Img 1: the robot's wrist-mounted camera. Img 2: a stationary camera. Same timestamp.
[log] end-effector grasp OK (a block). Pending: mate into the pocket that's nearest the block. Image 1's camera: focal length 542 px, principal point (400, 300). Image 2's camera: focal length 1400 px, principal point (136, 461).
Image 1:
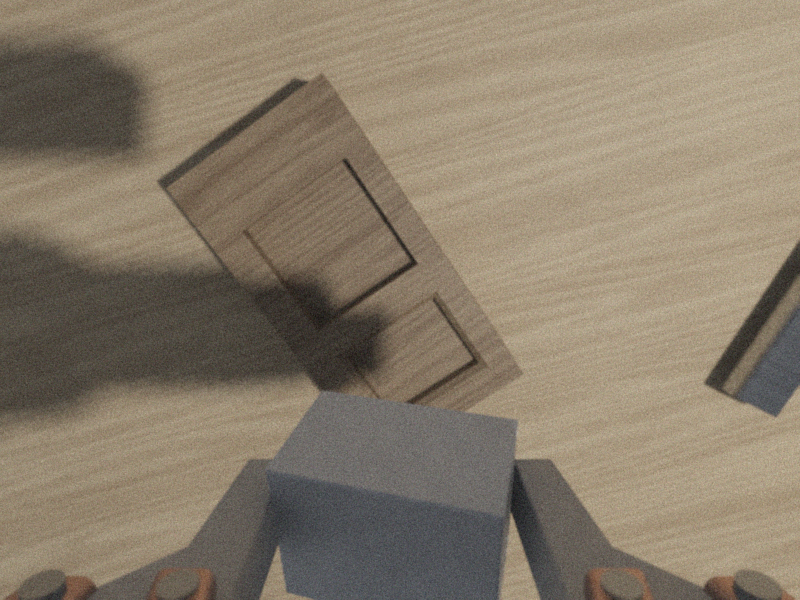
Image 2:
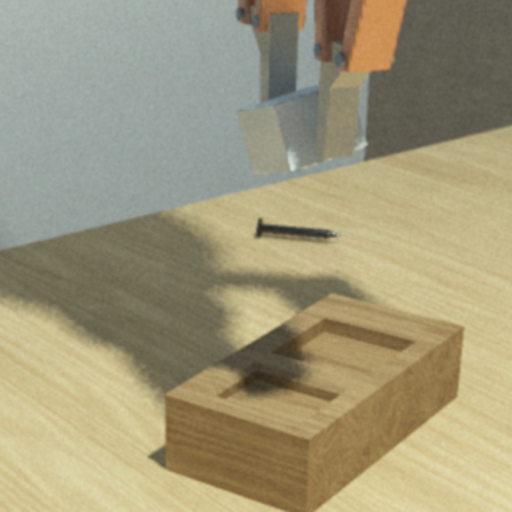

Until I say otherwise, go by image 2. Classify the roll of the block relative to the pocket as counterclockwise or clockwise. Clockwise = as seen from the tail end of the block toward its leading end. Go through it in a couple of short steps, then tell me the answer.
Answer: Across its leading end, its midline runs from (272, 173) to (345, 148)
Matched to the pocket, that would run from (287, 170) to (329, 150)
So it's rolled about 34° clockwise
Answer: clockwise
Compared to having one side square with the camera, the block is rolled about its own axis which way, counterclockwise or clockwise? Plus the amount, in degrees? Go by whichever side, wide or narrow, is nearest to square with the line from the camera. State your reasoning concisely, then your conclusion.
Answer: Across its leading end, its midline runs from (272, 173) to (345, 148)
Square to the camera, that would run from (269, 172) to (348, 148)
So it's rolled about 22° counterclockwise
Answer: 22 deg counterclockwise
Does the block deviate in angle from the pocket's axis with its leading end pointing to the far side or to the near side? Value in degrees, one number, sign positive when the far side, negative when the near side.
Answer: -11
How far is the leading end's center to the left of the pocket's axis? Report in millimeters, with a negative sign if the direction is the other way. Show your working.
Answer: Leading end at (309, 160), pocket at (277, 390)
Gap along the axis ≈ 82.0 mm
Pushed straight in, it lands at (300, 384)
Its miss has a component of 23.2 px right
Scale that way ≈ 2.8 px/mm
Offset = 23.2 / 2.8 = 8.3 mm
Answer: -8.3
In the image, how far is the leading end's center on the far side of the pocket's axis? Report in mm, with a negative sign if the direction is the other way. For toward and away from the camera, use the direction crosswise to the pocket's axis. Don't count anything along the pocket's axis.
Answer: +6.1
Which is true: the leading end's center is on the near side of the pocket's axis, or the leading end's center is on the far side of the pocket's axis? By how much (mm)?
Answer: 6.1 mm to the far side
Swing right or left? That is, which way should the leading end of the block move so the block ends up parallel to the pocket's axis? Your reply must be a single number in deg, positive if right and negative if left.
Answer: -17
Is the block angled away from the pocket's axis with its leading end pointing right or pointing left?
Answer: right
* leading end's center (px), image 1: (416, 463)
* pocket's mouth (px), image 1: (412, 361)
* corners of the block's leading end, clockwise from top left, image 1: (322, 389), (518, 418), (509, 535), (334, 499)
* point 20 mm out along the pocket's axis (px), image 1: (414, 384)
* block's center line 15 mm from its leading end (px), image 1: (393, 525)
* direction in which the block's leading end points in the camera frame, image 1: [0.28, -0.41, 0.87]
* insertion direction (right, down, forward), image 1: [-0.01, -0.24, 0.97]
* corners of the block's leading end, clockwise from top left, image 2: (253, 174), (324, 149), (367, 146), (292, 172)
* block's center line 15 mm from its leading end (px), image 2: (296, 116)
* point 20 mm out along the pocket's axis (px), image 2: (278, 339)
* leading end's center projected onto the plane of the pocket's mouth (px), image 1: (406, 332)
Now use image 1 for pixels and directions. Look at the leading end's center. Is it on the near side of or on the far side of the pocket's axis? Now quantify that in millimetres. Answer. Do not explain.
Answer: 10.2 mm to the near side
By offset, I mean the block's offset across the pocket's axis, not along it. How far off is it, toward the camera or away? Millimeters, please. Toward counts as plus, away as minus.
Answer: +10.2 mm
